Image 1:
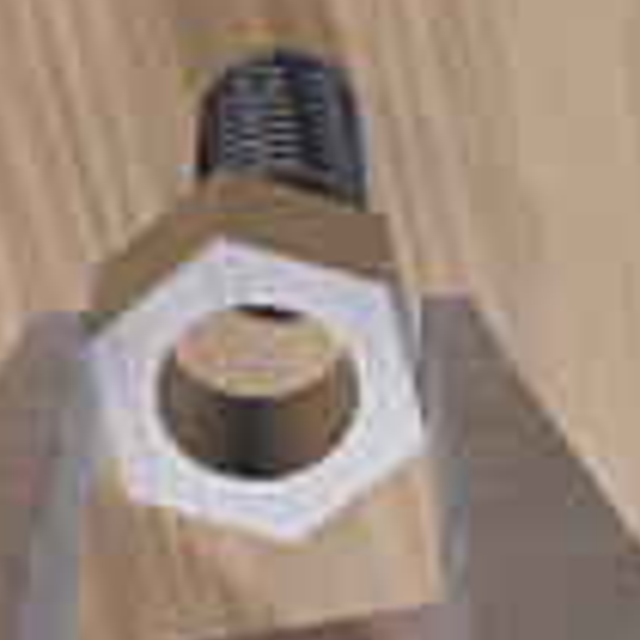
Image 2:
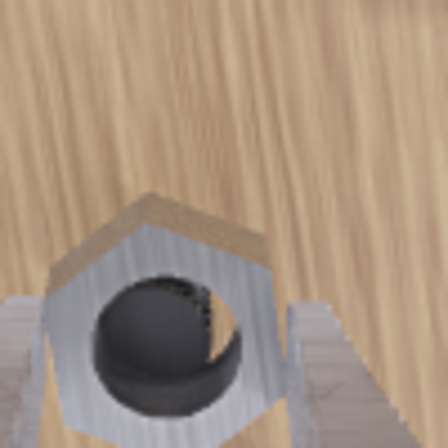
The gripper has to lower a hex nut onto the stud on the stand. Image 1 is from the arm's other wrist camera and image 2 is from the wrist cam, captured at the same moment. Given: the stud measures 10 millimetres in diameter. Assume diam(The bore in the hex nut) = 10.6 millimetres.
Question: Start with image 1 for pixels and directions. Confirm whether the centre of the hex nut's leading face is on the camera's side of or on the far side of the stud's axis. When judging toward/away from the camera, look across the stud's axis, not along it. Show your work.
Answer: Image 1: leading end at (257, 313), stud at (280, 247)
Image 2: leading end at (167, 308), stud at (148, 345)
Let g be the gap along the axis, d the offset away from image 1's camera, and s the offset to the right in image 1
s ≈ -1.2 mm
In image 1 it looks 3.6 mm out along the axis: 0.47 g + 0.88 d + 0.01 s = 3.6
In image 2 it looks -2.8 mm out along the axis: 0.35 g - 0.94 d - 0.01 s = -2.8
Solving: g = 1.2 mm, d = 3.4 mm
Final answer: far side
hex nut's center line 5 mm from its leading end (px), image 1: (257, 359)
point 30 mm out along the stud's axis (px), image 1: (283, 571)
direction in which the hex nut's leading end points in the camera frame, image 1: [0.00, -0.39, 0.92]
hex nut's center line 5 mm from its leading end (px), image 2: (166, 331)
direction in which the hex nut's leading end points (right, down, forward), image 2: [0.00, -0.21, 0.98]
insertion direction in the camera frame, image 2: [0.00, -0.21, 0.98]
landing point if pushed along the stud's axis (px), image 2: (167, 303)
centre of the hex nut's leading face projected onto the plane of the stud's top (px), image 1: (257, 302)

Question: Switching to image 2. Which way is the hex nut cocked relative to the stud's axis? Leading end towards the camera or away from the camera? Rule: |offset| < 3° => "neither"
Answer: neither

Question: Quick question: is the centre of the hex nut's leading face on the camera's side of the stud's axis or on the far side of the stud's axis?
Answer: camera's side

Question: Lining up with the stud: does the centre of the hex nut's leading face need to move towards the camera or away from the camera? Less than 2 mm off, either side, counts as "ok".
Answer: away
